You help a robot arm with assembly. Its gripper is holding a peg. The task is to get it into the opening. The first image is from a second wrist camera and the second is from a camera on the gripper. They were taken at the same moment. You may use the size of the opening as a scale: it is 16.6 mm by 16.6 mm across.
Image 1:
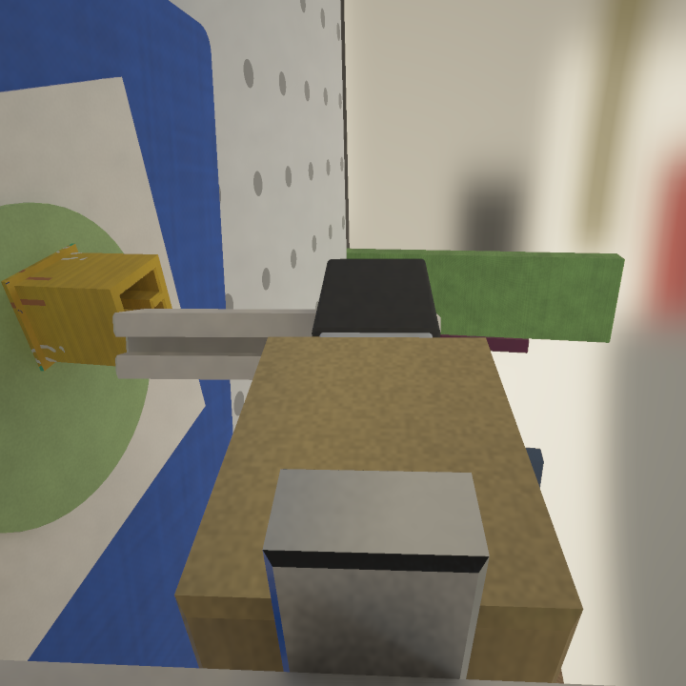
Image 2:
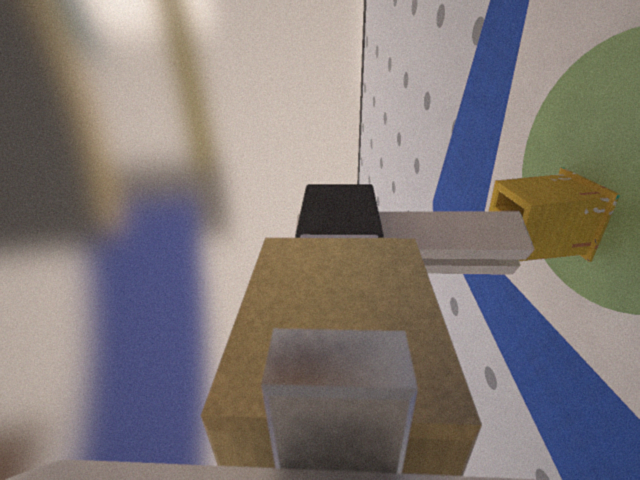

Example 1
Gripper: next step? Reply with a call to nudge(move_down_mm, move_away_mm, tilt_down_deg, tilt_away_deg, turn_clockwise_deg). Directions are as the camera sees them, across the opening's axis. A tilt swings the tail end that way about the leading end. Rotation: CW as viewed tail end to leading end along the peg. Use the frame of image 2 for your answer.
nudge(-8.9, 13.9, 6, -6, -24)
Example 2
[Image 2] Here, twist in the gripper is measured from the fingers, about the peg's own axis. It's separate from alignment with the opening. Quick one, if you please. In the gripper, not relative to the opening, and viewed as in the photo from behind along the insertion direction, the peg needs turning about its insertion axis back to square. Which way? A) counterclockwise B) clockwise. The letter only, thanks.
A
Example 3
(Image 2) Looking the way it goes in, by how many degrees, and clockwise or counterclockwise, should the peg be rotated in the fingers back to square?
It should be rotated 24° counterclockwise back to square.
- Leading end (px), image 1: [128, 341]
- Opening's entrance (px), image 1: [147, 309]
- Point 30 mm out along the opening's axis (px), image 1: [249, 314]
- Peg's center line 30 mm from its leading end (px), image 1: [249, 342]
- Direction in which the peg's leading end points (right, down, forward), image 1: [-1.00, -0.01, 0.06]
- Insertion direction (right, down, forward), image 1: [-0.98, -0.05, 0.20]
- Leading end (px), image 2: [519, 243]
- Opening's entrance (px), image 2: [504, 219]
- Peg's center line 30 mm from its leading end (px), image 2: [428, 243]
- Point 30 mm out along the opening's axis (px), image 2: [427, 227]
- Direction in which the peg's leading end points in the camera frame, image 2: [1.00, 0.01, -0.06]
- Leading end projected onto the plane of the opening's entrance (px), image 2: [532, 242]
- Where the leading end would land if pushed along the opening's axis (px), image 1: [111, 340]
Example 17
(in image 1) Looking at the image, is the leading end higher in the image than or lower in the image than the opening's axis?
Lower
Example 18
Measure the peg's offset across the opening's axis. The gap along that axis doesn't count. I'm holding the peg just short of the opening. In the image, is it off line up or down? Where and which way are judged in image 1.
down
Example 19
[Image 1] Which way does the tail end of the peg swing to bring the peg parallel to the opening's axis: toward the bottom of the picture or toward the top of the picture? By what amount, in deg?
Down, 3 deg
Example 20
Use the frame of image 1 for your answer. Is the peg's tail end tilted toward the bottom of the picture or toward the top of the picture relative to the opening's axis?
Up
